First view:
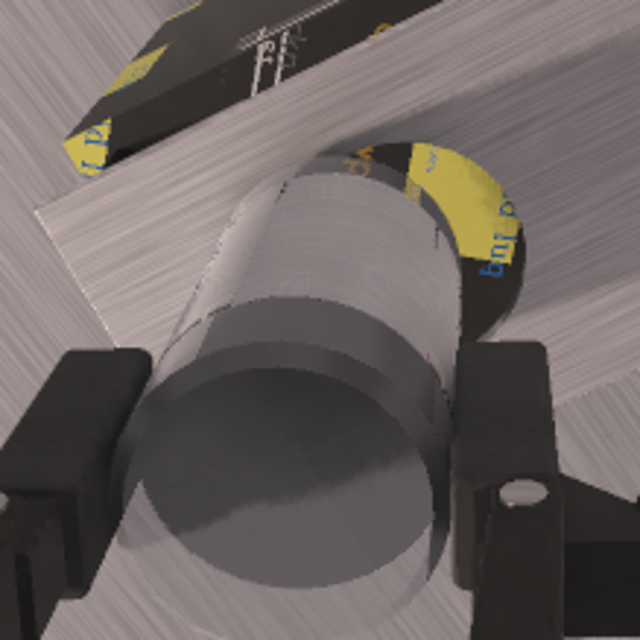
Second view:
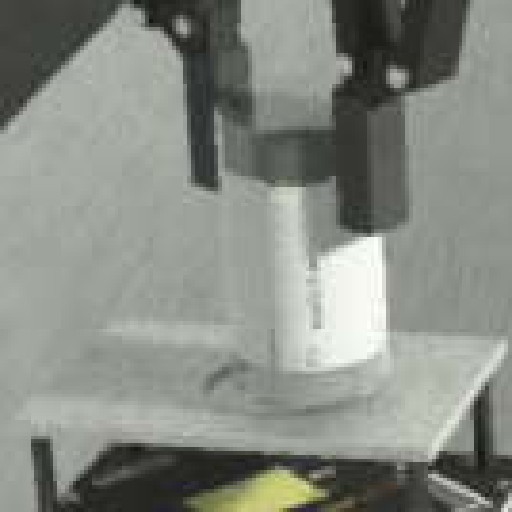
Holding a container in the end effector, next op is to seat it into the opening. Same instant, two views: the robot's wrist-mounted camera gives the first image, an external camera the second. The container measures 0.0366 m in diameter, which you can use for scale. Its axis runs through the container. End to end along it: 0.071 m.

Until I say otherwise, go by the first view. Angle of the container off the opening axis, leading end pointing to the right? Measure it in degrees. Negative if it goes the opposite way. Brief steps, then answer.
Leading end at [341, 267]
50 mm back along its center line: [302, 418]
If it were straight, that would be at [319, 419]
The difference has a component of 17.3 px to the left
At about 8.44 px/mm, that's 17.3 / 8.44 = 2.0 mm
Its rear end leans asin(2.0 / 50) = 2° that way, so its leading end points to the right
Answer: 2
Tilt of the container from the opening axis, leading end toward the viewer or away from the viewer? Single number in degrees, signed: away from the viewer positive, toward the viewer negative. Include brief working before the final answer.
Leading end at [341, 267]
50 mm back along its center line: [302, 418]
If it were straight, that would be at [319, 419]
The difference has a component of 0.3 px away from the viewer
At about 7.71 px/mm, that's 0.3 / 7.71 = 0.0 mm
Its rear end leans asin(0.0 / 50) = 0° that way
Answer: 0
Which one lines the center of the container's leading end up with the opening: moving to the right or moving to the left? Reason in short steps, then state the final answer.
Leading end at [341, 267], opening at [404, 259]
Gap along the axis ≈ 2.5 mm
Pushed straight in, it lands at [342, 261]
Its miss has a component of 61.8 px to the left
Scale that way ≈ 6.51 px/mm
Offset = 61.8 / 6.51 = 9.5 mm
Answer: right
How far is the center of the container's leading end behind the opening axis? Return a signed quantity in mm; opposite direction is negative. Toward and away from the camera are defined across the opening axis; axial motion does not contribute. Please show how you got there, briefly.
The first view: leading end at [341, 267], opening at [404, 259]
The second view: leading end at [310, 380], opening at [282, 381]
Let g be the gap along the axis, d the offset away from the first view's camera, and s the offset to the right in the first view
s ≈ -9.5 mm
In the first view it looks 1.4 mm out along the axis: 0.35 g + 0.93 d + 0.05 s = 1.4
In the second view it looks -0.3 mm out along the axis: 0.93 g + 0.23 d + 0.3 s = -0.3
Solving: g = 2.5 mm, d = 1.1 mm
Answer: 1.1
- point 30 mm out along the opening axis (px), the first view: [402, 339]
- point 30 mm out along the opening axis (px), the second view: [272, 263]
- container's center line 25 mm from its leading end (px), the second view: [305, 282]
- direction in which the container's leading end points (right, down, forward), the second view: [0.07, 0.93, 0.36]
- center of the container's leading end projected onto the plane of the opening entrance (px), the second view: [311, 390]
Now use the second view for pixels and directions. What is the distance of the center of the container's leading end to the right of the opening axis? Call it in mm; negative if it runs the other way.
6.6
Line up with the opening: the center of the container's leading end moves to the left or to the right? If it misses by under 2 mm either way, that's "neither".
left
